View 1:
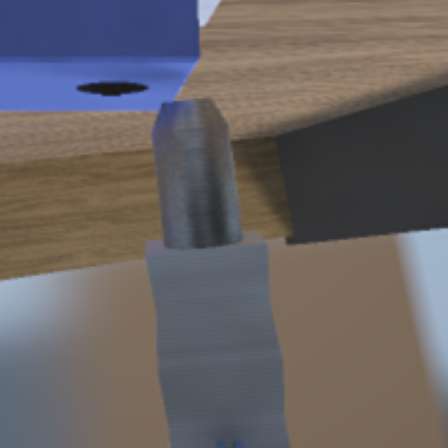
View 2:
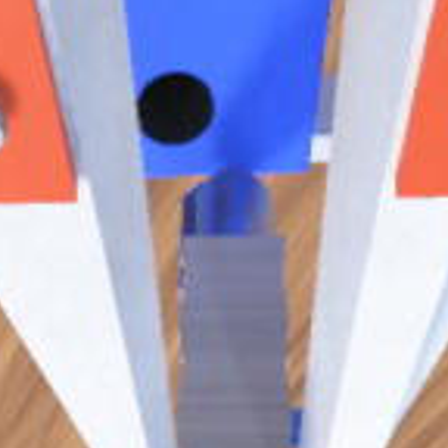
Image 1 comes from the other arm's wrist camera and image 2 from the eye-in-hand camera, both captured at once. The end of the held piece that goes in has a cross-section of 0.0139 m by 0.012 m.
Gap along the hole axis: 3.5 mm
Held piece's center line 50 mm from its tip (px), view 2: (234, 432)

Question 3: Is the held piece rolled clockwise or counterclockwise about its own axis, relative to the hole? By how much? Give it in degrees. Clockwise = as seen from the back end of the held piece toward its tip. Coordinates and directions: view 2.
Counterclockwise, 5°
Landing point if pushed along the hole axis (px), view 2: (230, 173)
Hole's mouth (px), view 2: (174, 109)
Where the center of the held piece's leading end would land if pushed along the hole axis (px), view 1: (185, 78)

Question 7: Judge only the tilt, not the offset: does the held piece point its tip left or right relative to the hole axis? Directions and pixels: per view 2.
Right

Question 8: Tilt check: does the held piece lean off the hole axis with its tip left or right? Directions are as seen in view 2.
Right
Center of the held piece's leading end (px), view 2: (233, 185)
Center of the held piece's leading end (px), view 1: (186, 100)

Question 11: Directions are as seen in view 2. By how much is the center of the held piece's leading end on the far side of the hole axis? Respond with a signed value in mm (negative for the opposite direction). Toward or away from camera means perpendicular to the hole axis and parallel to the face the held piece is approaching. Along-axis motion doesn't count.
13.2
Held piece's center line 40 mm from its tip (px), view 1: (218, 368)

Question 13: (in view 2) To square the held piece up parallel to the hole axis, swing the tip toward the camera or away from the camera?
Away

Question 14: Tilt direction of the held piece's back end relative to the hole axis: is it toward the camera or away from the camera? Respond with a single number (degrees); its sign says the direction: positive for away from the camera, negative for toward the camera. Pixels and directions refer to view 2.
4
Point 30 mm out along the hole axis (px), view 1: (114, 277)
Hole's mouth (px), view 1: (112, 88)
